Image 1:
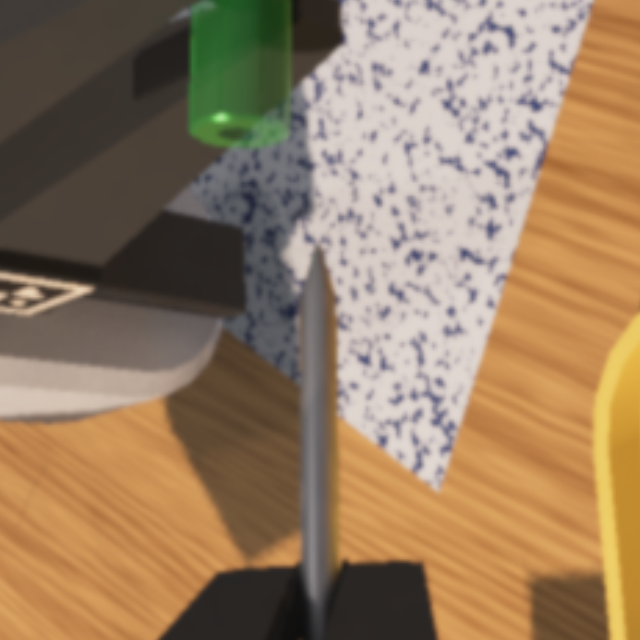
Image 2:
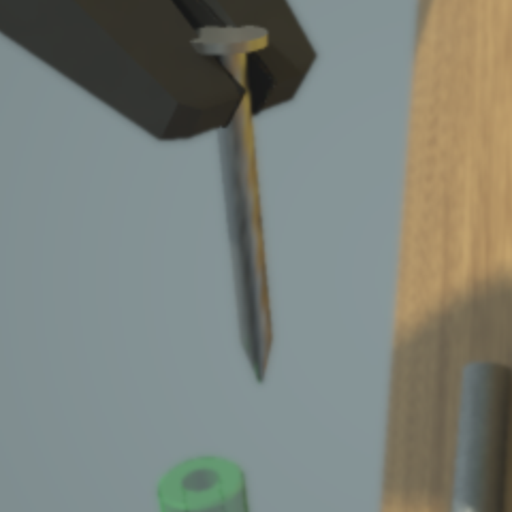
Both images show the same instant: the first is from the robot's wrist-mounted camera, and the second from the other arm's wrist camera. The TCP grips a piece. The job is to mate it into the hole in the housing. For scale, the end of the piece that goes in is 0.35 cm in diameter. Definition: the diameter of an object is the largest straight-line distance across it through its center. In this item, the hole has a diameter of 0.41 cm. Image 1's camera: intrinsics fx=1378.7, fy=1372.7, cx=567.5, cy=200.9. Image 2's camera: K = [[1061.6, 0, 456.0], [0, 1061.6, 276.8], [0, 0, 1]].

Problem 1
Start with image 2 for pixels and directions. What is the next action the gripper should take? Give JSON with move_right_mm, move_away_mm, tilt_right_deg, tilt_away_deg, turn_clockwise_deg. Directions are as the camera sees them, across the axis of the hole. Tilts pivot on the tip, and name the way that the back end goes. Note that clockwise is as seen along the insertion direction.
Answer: {"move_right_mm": -7.7, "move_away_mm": -1.6, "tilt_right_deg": -1, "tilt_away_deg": 0, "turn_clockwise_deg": 0}
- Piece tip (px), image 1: (318,244)
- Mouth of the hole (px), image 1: (239,134)
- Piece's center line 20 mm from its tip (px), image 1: (319,452)
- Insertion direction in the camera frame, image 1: [-0.04, -0.96, 0.27]
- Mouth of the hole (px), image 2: (200,479)
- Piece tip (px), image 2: (260,382)
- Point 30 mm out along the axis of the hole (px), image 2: (164,231)
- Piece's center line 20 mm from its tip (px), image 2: (243,212)
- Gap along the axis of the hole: 0.0104 m
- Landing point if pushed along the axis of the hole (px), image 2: (269,460)
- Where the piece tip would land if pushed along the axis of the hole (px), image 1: (318,143)
